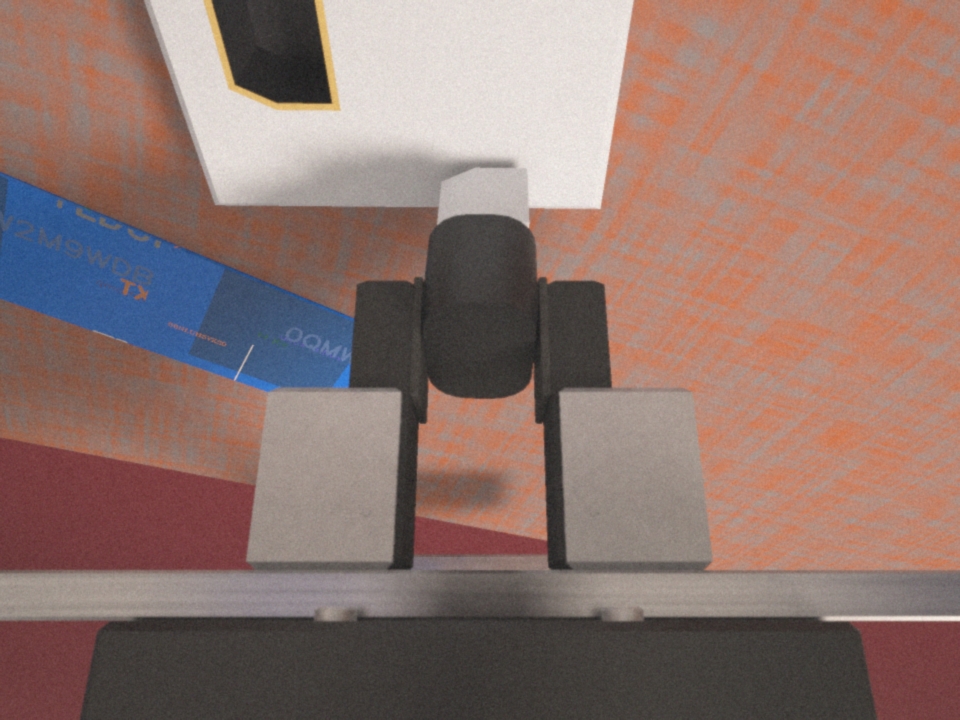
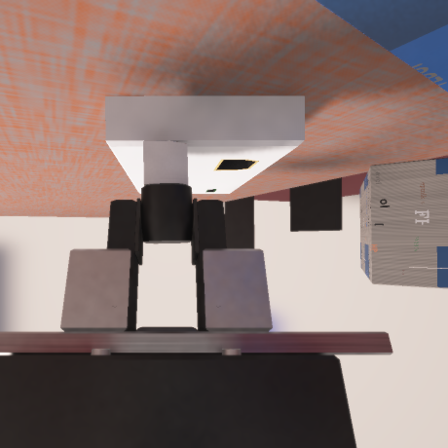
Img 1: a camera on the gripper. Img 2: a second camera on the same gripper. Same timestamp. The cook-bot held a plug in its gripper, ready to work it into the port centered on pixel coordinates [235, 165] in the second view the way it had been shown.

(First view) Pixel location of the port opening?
[271, 40]

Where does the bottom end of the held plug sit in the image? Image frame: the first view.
[484, 213]

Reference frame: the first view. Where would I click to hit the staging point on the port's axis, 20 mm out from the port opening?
[237, 103]

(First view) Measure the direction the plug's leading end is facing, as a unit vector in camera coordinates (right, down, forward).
[0.02, -0.78, 0.63]

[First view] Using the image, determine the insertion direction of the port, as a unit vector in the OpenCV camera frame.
[0.01, -0.73, 0.68]

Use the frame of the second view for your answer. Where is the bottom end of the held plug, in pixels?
[165, 150]

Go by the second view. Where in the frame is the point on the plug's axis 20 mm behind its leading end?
[166, 205]

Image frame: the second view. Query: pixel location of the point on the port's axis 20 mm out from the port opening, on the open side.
[235, 208]

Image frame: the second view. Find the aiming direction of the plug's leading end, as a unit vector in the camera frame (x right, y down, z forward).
[-0.02, -1.00, 0.07]

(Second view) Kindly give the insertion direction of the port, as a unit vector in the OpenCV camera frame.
[-0.01, -1.00, 0.01]

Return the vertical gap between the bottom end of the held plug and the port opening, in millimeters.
2 mm

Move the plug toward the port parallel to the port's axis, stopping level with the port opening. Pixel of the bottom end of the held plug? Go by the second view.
[165, 146]

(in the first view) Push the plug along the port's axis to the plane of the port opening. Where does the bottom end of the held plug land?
[484, 207]

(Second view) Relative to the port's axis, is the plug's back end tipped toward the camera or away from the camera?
Toward

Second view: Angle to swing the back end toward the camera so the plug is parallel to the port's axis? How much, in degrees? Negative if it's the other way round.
-3

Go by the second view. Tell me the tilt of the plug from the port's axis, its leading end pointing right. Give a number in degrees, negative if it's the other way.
-1

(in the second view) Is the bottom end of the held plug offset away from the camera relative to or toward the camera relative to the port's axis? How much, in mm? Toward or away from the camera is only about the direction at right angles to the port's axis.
Toward, 33 mm

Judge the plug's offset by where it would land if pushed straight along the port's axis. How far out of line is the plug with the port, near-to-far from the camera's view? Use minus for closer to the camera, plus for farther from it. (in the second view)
-33 mm
